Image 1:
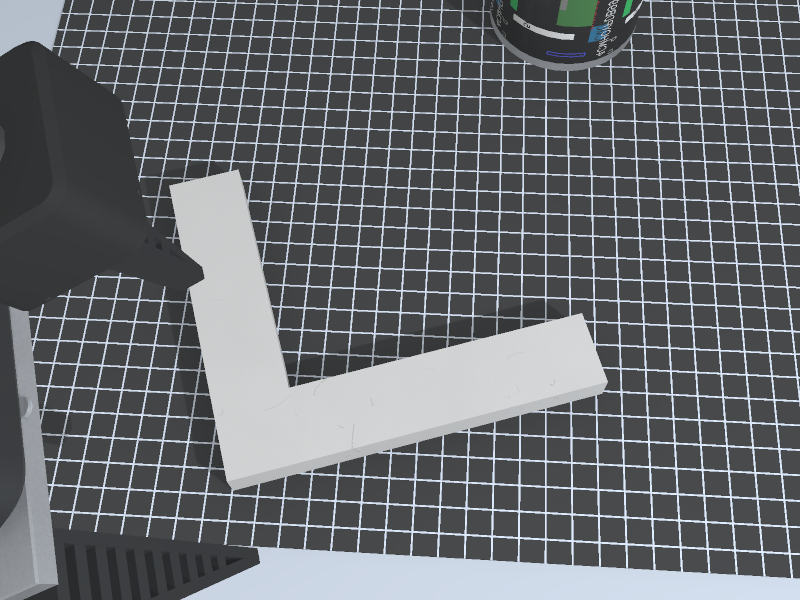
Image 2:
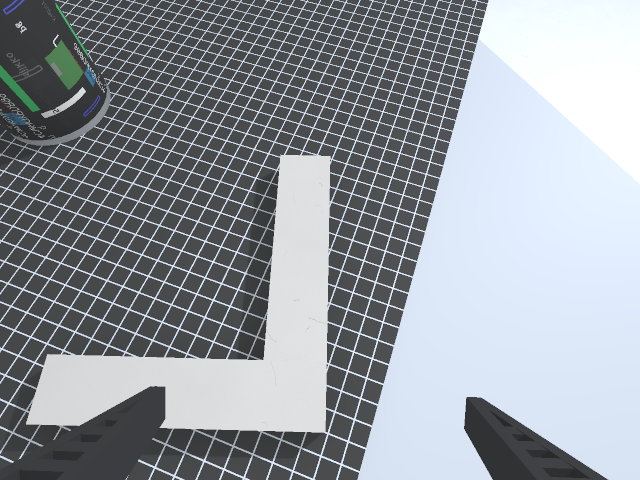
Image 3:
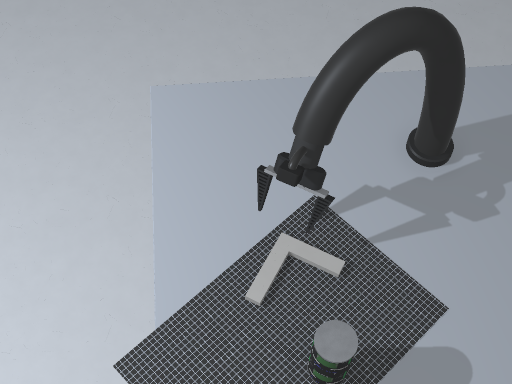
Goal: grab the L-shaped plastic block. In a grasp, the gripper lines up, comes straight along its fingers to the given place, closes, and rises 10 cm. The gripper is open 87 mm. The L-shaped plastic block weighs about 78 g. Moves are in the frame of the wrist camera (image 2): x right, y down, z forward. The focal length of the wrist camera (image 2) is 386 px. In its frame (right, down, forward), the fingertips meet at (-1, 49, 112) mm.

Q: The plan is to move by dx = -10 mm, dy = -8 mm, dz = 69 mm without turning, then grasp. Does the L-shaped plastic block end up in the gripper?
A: Yes.
